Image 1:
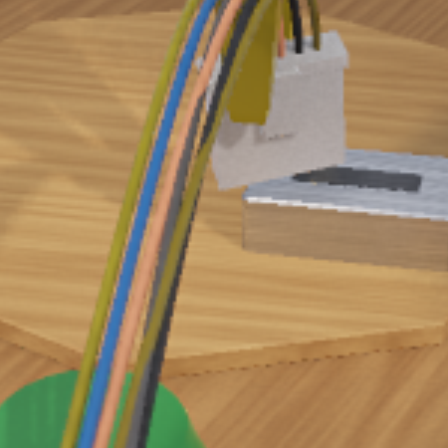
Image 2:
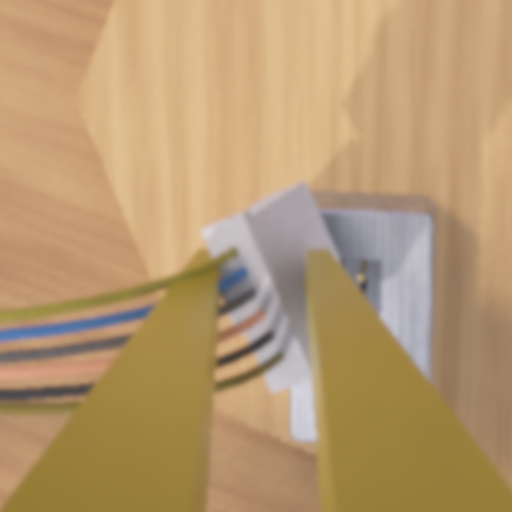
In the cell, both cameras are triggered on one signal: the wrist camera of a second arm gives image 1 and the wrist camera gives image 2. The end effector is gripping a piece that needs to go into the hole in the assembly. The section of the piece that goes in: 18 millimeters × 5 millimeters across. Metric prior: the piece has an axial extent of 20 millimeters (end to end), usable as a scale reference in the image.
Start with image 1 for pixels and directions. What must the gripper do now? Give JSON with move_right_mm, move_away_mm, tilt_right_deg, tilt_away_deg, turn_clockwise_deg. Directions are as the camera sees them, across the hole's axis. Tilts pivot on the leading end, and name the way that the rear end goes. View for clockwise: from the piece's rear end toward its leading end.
{"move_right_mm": 11.1, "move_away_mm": 3.0, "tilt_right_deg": 3, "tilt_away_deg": 13, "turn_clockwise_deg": 26}
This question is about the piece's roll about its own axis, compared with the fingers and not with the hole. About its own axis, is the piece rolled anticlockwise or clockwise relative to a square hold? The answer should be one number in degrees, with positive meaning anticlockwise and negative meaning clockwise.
+25
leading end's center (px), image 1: (278,166)
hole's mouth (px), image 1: (357,177)
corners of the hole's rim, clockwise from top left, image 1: (296,162), (423,174), (418,193), (290,180)
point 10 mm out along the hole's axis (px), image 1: (358,115)
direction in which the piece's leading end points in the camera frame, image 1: [0.03, 0.74, 0.68]
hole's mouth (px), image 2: (358,330)
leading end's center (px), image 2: (318,254)
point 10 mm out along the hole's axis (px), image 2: (350,360)
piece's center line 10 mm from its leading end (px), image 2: (288,278)
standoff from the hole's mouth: 3.2 mm
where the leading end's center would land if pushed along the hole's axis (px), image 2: (321,246)
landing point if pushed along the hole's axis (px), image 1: (278,186)
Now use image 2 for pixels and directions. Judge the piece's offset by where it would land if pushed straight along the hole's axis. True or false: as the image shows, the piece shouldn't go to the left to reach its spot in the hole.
True
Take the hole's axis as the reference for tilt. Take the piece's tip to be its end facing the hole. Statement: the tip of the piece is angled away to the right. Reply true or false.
true
